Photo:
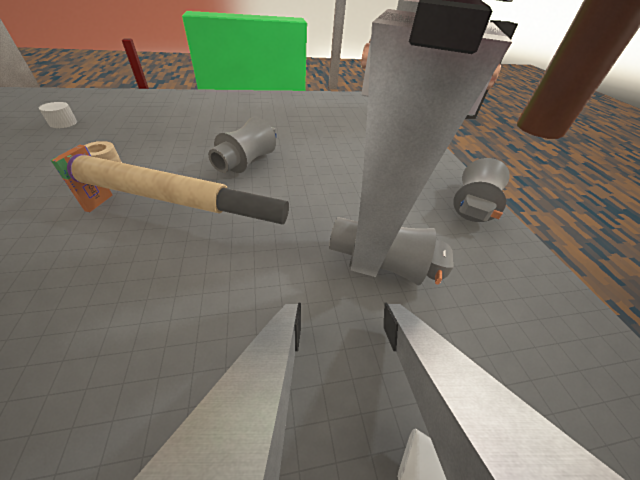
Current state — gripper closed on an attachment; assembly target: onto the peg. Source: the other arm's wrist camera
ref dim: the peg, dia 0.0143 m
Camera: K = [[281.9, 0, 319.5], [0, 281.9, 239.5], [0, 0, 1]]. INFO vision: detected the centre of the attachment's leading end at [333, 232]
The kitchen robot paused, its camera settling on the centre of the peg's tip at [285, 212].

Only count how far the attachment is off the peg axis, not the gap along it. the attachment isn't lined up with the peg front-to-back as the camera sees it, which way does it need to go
forward, toward the camera
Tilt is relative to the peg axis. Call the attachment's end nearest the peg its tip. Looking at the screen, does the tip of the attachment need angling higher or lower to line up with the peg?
Lower
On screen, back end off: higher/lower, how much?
Lower, 2°
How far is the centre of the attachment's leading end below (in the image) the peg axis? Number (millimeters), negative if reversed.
6
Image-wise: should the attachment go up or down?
Up
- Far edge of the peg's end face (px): [288, 213]
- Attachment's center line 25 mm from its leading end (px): [373, 243]
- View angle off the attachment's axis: 84 degrees
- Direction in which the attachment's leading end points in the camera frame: [-0.96, -0.25, 0.15]
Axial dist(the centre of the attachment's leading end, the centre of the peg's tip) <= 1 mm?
No
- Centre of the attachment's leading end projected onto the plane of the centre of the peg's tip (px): [286, 222]
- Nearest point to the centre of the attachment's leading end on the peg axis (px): [334, 223]
